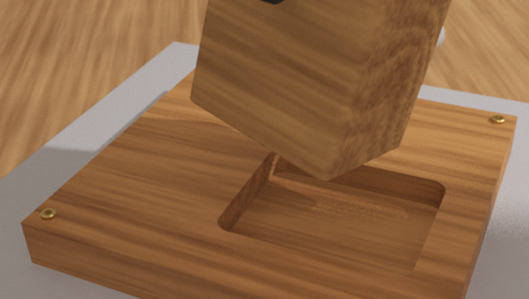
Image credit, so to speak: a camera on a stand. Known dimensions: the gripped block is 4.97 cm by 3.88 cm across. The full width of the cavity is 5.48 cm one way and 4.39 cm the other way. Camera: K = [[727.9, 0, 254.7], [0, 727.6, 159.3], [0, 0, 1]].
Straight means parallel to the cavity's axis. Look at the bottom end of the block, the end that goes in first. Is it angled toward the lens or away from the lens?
toward
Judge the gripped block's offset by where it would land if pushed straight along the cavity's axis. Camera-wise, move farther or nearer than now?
Nearer
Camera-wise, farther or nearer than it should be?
Farther
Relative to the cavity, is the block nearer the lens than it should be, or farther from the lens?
Farther
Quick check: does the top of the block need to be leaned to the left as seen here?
Yes.
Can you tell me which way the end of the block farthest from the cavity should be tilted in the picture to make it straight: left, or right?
Left
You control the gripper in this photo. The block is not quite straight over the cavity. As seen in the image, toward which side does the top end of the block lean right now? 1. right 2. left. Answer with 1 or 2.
1
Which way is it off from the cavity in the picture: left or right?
Left
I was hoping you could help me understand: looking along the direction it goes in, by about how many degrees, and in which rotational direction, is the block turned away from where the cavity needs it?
16° clockwise
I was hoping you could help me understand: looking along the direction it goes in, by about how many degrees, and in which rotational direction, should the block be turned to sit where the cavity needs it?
16° counterclockwise
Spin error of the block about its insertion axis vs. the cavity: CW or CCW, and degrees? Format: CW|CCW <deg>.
CW 16
